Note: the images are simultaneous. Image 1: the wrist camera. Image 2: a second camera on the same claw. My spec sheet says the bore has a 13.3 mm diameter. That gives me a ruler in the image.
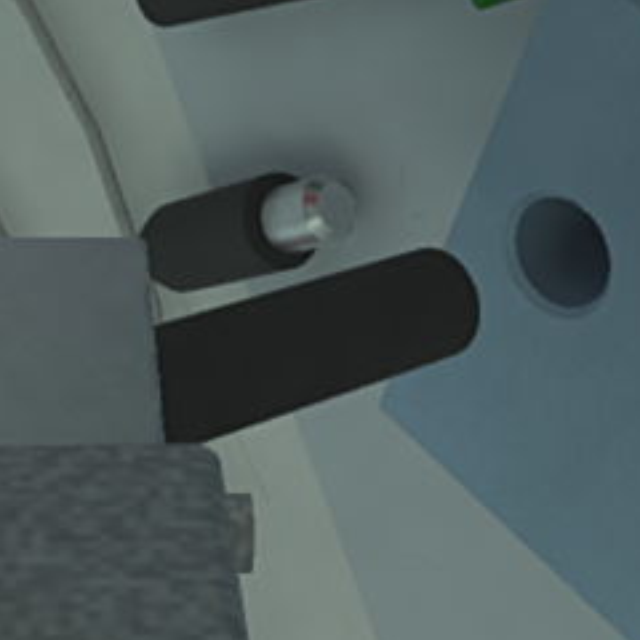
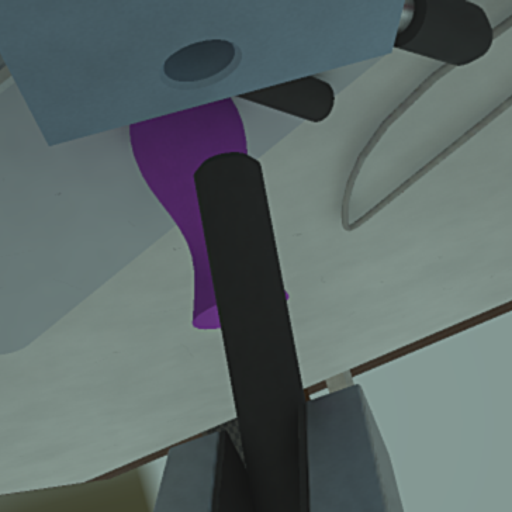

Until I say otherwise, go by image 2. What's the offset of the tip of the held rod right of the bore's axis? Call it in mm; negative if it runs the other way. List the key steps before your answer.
Tip at [225, 163], bore at [201, 65]
Gap along the axis ≈ 18.7 mm
Pushed straight in, it lands at [196, 67]
Its miss has a component of 5.3 px left
Scale that way ≈ 5.6 px/mm
Offset = 5.3 / 5.6 = 0.9 mm
So: -0.9

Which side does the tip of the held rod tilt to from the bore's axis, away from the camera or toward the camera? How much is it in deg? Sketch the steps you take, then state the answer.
If it were straight, the held rod would be seen about 66° from end-on
It's seen about 68° from end-on
Its back end leans 68 - 66 = 2° away from the camera, so its tip points toward the camera
So: Toward, 2°
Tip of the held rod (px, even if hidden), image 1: [444, 299]
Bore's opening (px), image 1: [555, 255]
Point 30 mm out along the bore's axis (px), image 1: [370, 340]
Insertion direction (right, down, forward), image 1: [0.79, -0.33, 0.52]
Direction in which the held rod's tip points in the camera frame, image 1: [0.78, -0.23, 0.58]
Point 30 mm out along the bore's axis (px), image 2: [249, 220]
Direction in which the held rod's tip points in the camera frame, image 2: [-0.18, -0.98, 0.11]
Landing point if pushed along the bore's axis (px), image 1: [557, 248]
